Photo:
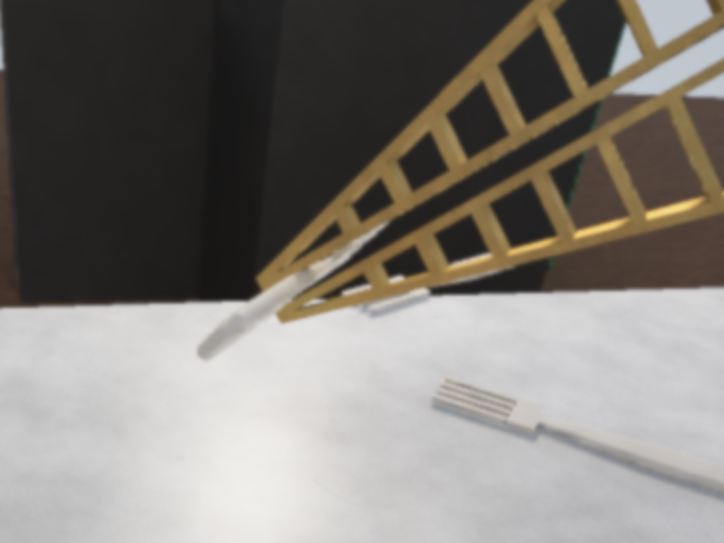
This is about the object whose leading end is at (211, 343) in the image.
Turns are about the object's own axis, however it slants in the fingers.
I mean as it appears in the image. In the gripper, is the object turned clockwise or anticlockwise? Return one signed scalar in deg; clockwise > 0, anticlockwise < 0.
-11

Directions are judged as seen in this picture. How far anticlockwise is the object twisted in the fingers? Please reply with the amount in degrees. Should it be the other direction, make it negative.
11

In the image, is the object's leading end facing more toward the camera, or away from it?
toward

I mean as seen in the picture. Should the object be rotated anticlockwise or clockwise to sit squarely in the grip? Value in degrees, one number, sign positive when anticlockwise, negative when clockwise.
-11
